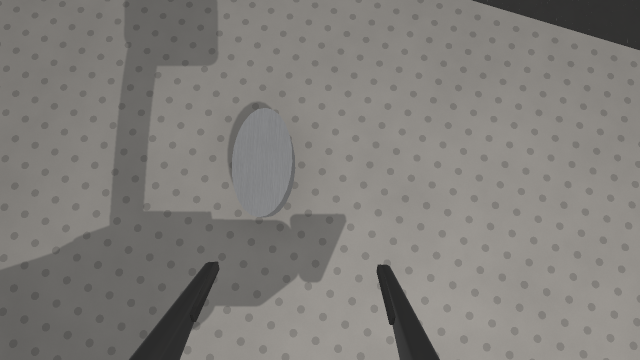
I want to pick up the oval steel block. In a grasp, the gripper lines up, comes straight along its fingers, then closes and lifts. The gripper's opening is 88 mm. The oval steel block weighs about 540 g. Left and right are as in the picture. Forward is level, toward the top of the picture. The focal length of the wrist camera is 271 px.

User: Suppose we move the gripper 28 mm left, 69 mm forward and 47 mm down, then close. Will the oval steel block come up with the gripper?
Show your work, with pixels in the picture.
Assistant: Open fingertips: (208, 160) and (323, 163)
Their height above the table: 10 mm
Way in: clear.
The fingers overlap it by 22 mm from their tips.
Width at the pads: 41 mm
Once gripped, the pads press on it head-on.
Weight: about 540 g
Center of mass: (265, 164)
The pads can hold that.
Answer: Yes.

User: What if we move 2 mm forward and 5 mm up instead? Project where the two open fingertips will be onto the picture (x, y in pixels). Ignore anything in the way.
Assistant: (216, 262) and (378, 264)
